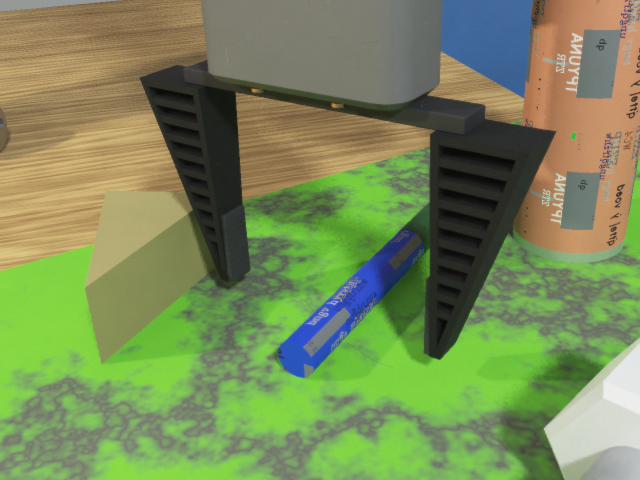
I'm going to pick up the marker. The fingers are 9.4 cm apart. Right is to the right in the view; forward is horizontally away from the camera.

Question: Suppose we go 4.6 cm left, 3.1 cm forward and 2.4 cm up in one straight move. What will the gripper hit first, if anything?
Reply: The triangular block
